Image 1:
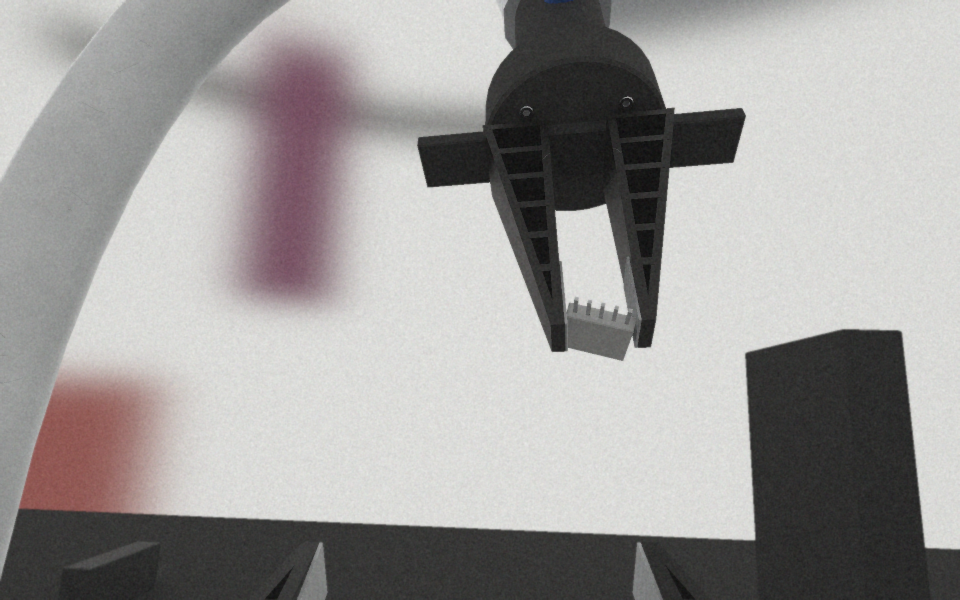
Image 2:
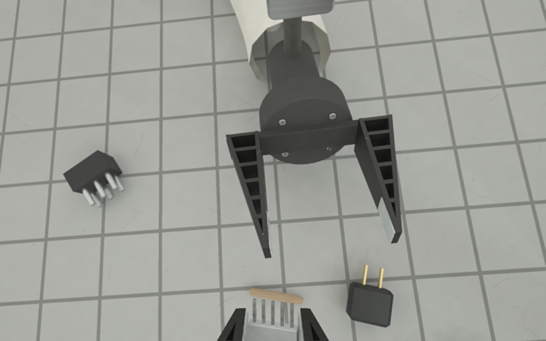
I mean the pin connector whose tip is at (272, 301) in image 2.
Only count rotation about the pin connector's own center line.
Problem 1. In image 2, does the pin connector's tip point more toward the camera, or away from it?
Toward
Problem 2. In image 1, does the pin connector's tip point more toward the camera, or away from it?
Toward
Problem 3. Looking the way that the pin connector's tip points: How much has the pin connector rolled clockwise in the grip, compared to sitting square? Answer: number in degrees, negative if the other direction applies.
-17.5
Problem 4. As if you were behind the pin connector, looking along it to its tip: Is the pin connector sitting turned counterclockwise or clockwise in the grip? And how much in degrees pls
17.5 deg counterclockwise
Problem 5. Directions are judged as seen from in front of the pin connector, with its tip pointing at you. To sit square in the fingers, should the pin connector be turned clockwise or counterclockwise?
Counterclockwise
